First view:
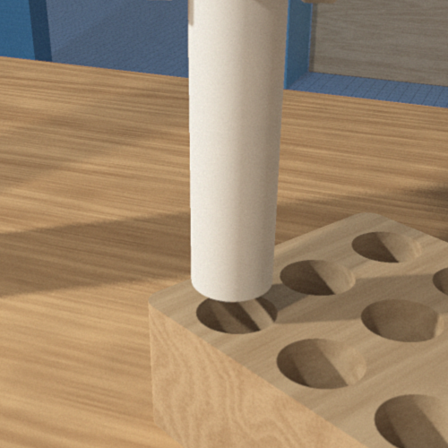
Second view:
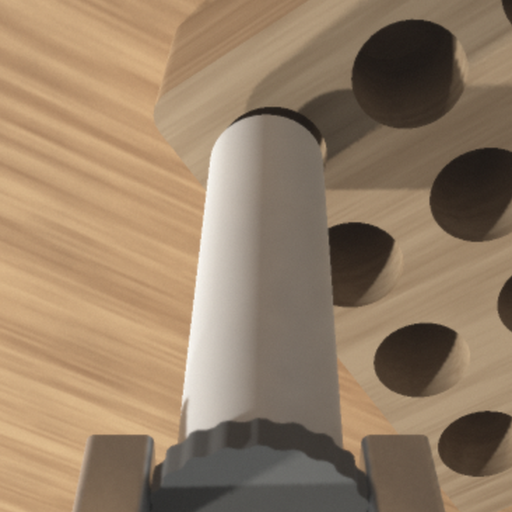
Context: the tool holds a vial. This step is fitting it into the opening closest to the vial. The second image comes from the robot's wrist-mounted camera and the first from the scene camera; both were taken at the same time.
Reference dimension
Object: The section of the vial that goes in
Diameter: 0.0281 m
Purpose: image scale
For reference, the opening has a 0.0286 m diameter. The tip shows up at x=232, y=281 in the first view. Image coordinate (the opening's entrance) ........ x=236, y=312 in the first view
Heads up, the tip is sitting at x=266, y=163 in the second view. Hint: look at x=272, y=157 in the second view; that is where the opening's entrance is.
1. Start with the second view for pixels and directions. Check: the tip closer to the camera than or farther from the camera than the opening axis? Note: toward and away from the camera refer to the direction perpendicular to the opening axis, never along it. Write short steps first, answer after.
The second view: tip at x=266, y=163, opening at x=272, y=157
The first view: tip at x=232, y=281, opening at x=236, y=312
Let g be the gap along the axis, d the offset away from the second view's camera, and s the offset to the right in the second view
s ≈ -1.4 mm
In the second view it looks 1.4 mm out along the axis: 0.46 g + 0.89 d + 0.01 s = 1.4
In the first view it looks 10.7 mm out along the axis: 0.86 g - 0.51 d + 0.07 s = 10.7
Solving: g = 10.3 mm, d = -3.8 mm
=> closer

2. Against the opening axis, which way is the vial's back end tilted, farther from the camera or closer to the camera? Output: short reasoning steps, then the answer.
If it were straight, the vial would be seen about 27° from end-on
It's seen about 31° from end-on
Its back end leans 31 - 27 = 4° farther from the camera, so its tip points closer to the camera
=> farther
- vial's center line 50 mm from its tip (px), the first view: x=235, y=145
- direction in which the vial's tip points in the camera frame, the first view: [-0.02, 0.82, 0.57]
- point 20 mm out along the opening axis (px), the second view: x=271, y=195
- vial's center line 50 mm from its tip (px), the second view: x=263, y=289
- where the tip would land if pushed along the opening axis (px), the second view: x=267, y=144
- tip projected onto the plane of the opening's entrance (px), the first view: x=231, y=307

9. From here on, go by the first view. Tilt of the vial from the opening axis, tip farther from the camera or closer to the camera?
farther
